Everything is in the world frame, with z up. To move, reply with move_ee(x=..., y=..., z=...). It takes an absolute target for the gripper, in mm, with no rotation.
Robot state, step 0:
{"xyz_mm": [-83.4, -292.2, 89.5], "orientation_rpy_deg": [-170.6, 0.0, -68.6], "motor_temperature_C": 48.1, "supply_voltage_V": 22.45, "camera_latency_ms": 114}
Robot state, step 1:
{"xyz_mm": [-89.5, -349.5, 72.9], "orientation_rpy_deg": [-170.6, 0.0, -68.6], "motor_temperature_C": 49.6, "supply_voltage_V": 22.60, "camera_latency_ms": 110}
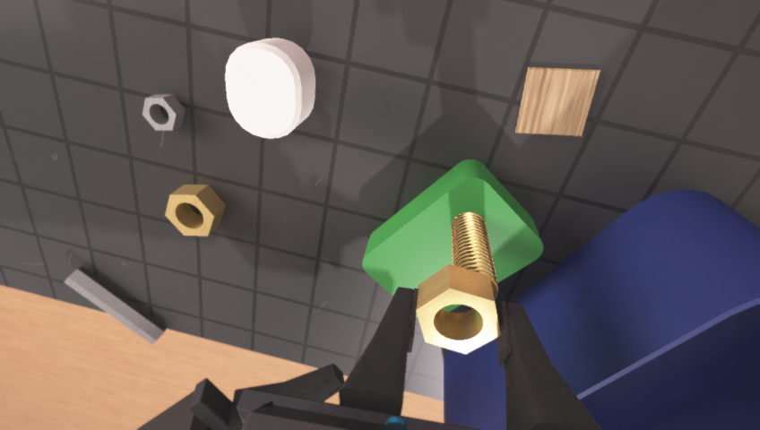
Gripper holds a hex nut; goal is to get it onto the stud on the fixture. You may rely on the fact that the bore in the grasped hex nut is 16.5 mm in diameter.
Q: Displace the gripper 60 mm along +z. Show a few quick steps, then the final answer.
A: Now at [-89.5, -349.5, 72.9]
Move by [0.0, 0.0, 60.0]
x: -89.5 + 0.0 = -89.5
y: -349.5 + 0.0 = -349.5
z: 72.9 + 60.0 = 132.9
Answer: move_ee(x=-89.5, y=-349.5, z=132.9)
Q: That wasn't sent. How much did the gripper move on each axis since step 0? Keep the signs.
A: [-6.1, -57.3, -16.6]
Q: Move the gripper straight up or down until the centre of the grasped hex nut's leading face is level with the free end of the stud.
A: move_ee(x=-89.5, y=-349.5, z=72.8)
